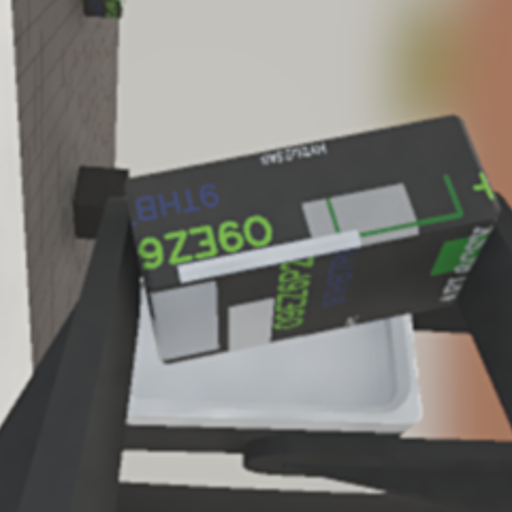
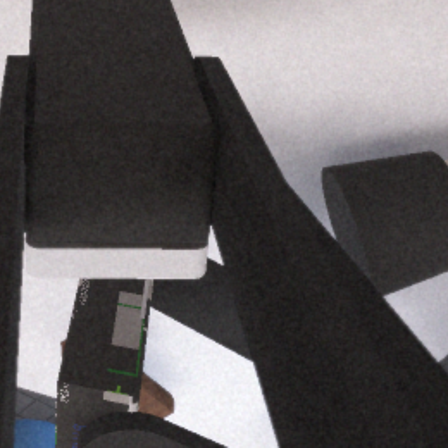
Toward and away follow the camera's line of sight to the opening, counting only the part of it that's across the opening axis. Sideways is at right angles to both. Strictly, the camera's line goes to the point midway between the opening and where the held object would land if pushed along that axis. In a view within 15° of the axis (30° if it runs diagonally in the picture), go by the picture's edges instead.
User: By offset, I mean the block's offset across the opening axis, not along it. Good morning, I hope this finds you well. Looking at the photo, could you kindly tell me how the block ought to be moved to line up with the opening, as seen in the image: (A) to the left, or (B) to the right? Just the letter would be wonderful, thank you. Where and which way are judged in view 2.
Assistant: A
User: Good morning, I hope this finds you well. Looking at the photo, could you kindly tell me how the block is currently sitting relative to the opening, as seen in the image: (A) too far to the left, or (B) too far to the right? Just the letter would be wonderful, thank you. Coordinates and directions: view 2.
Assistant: B
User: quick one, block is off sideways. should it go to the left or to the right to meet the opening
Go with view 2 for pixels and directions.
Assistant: to the left
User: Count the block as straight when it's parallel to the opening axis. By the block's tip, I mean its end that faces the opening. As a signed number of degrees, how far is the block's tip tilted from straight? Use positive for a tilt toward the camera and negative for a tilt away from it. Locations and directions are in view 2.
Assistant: +8.8°
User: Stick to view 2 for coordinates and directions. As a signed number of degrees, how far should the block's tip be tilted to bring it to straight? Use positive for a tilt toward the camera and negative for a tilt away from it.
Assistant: -8.8°
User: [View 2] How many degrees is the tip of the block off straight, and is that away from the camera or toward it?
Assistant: 8.8°, toward the camera
